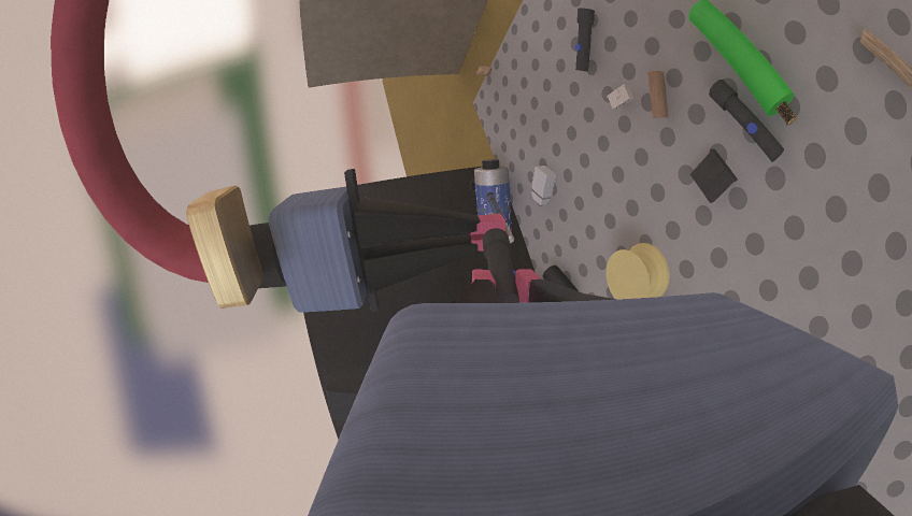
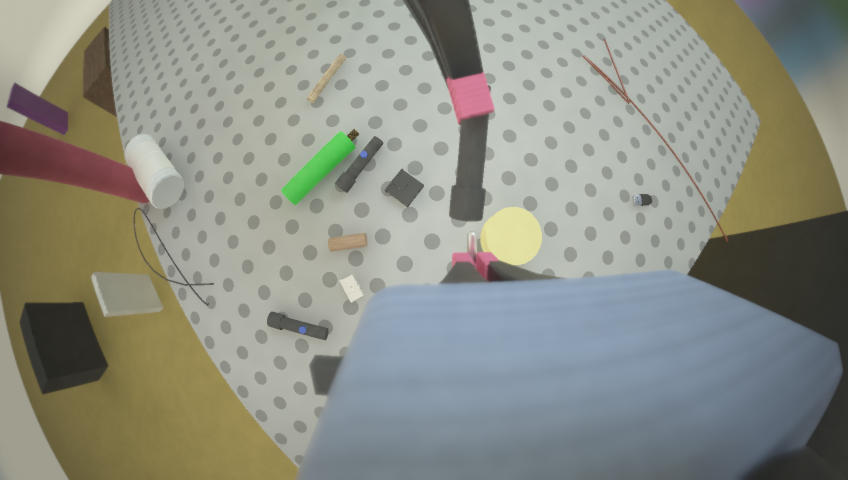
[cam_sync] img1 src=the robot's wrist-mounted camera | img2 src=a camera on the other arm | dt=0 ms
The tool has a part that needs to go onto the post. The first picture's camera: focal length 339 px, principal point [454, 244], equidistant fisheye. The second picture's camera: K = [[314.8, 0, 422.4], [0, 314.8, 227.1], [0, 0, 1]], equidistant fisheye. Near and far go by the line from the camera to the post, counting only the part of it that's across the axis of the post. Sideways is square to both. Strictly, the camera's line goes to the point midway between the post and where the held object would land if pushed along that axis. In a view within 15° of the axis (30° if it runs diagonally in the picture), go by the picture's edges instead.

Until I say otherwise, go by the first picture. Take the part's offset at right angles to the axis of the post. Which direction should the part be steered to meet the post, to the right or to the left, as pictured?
It should be steered to the right.
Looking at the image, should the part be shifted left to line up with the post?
No
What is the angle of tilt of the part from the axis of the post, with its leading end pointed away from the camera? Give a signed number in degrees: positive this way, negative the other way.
-4
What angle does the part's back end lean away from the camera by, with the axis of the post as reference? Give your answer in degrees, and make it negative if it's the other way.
4
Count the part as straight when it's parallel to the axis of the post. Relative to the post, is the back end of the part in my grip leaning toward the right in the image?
No
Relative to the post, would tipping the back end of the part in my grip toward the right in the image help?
Yes
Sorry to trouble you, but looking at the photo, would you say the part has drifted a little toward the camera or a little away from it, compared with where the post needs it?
toward
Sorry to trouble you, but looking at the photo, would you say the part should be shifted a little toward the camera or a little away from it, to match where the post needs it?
away
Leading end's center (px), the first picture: [495, 239]
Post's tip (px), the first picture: [510, 240]
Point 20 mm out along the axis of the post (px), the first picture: [515, 252]
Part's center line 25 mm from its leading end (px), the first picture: [499, 259]
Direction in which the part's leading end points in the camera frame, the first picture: [0.03, -0.47, 0.88]
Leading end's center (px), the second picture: [465, 217]
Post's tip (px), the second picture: [472, 231]
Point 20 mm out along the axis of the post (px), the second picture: [472, 195]
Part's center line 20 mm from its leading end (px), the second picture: [469, 177]
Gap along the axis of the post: 10.2 mm
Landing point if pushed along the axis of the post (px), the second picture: [465, 237]
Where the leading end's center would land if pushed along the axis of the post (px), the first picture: [493, 234]
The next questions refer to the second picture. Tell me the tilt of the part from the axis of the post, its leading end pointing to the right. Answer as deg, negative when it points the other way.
-6
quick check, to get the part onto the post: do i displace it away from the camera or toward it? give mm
away from the camera, 12.2 mm
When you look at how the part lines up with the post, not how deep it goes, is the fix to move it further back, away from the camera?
Yes
